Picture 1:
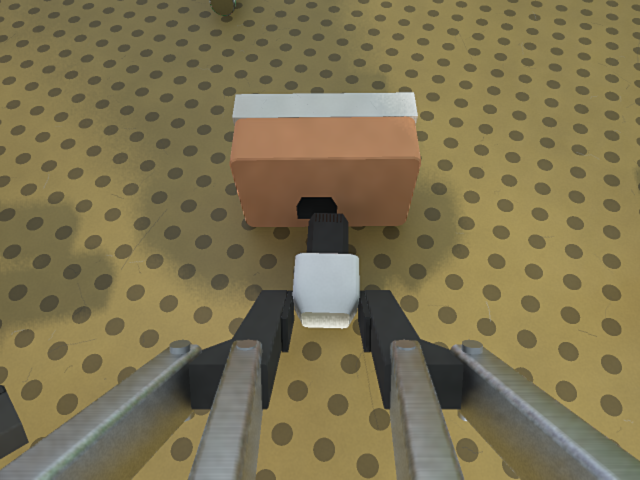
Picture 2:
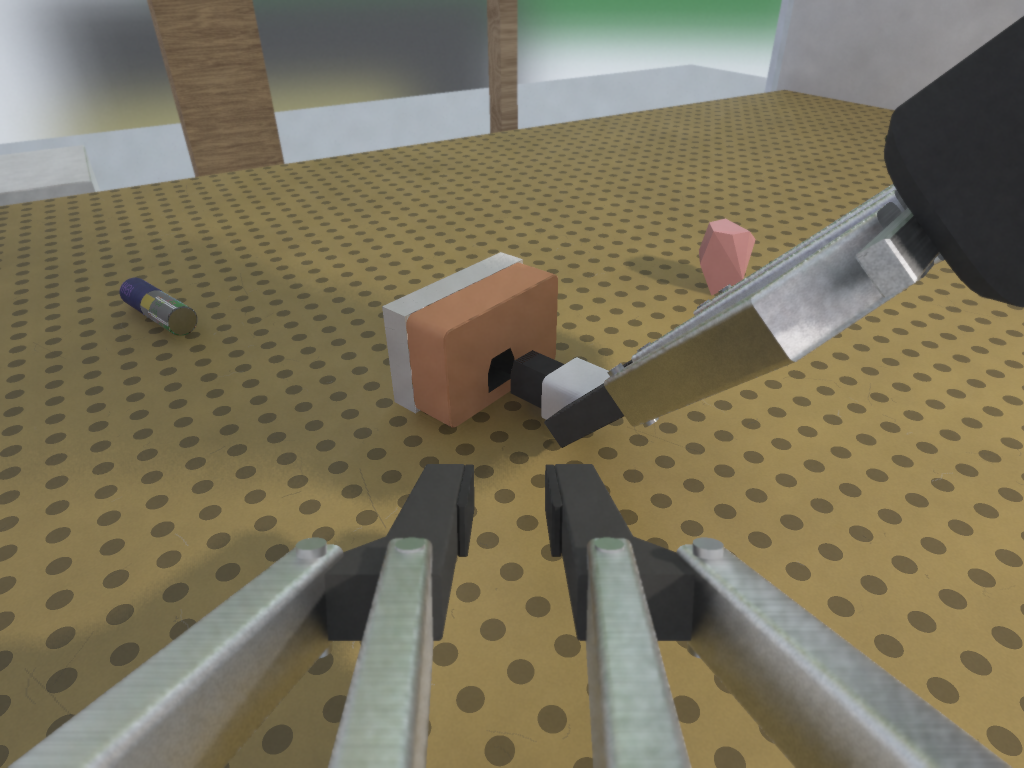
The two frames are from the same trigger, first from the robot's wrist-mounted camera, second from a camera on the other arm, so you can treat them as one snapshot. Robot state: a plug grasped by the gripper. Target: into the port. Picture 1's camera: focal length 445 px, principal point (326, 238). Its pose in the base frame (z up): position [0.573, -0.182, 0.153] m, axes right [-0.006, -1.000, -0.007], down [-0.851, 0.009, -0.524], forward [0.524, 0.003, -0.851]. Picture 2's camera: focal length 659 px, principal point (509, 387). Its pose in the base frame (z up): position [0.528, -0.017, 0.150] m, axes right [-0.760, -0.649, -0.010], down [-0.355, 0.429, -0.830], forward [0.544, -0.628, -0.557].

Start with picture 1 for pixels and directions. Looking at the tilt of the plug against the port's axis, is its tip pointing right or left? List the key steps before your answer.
Tip at (328, 223)
30 mm back along its center line: (326, 296)
If it were straight, that would be at (329, 297)
The difference has a component of 3.2 px left
At about 2.96 px/mm, that's 3.2 / 2.96 = 1.1 mm
Its back end leans asin(1.1 / 30) = 2° that way, so its tip points right
Answer: right
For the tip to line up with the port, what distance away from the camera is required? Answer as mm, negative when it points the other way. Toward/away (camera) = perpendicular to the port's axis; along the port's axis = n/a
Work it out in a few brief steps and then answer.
Picture 1: tip at (328, 223), port at (316, 208)
Picture 2: tip at (522, 370), port at (501, 369)
Let g be the gap along the axis, d the offset away from picture 1's camera, and s the offset to the right in picture 1
s ≈ 4.4 mm
In picture 1 it looks 5.6 mm out along the axis: 0.81 g + 0.58 d - 0.01 s = 5.6
In picture 2 it looks -3.0 mm across the axis (down is positive): 0.77 d - 0.64 s = -3.0
Solving: g = 7.1 mm, d = -0.2 mm
Answer: +0.2
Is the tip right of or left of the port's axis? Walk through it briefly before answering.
Tip at (328, 223), port at (316, 208)
Gap along the axis ≈ 7.1 mm
Pushed straight in, it lands at (328, 207)
Its miss has a component of 11.6 px right
Scale that way ≈ 2.61 px/mm
Offset = 11.6 / 2.61 = 4.4 mm
Answer: right
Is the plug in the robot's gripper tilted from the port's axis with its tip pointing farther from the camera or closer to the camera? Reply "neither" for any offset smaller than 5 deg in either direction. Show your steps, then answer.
If it were straight, the plug would be seen about 56° from end-on
It's seen about 56° from end-on
Its back end leans 56 - 56 = 0°
Answer: neither
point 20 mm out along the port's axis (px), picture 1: (316, 253)
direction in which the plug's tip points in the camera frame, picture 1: [0.03, -0.85, 0.53]
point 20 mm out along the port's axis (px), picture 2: (542, 387)
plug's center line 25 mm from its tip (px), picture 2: (574, 394)
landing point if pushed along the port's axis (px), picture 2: (508, 364)
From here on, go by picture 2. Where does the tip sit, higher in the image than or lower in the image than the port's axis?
higher
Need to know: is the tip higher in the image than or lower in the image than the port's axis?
higher
